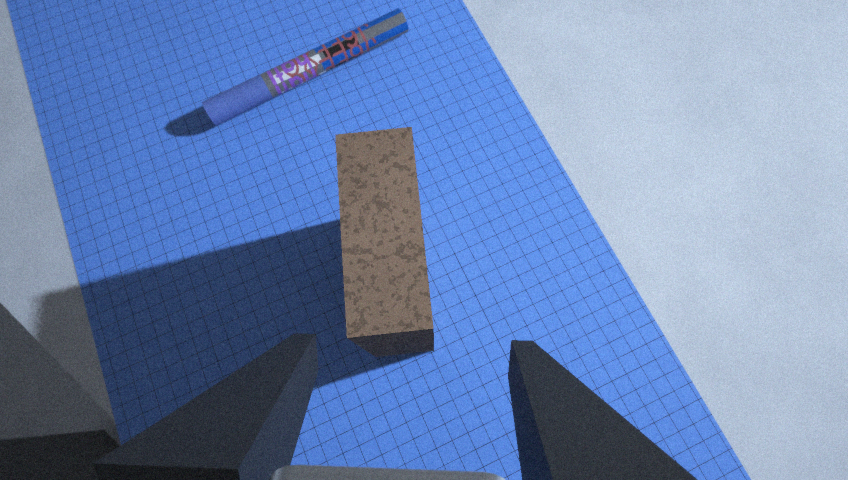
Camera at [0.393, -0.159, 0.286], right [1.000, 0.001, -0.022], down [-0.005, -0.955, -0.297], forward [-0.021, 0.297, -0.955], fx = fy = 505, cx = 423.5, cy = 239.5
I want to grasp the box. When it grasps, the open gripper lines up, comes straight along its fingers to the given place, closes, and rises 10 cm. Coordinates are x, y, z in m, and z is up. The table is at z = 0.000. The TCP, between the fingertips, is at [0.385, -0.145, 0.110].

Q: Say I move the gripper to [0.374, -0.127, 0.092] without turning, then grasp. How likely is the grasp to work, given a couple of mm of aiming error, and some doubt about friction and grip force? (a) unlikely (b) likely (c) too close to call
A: b
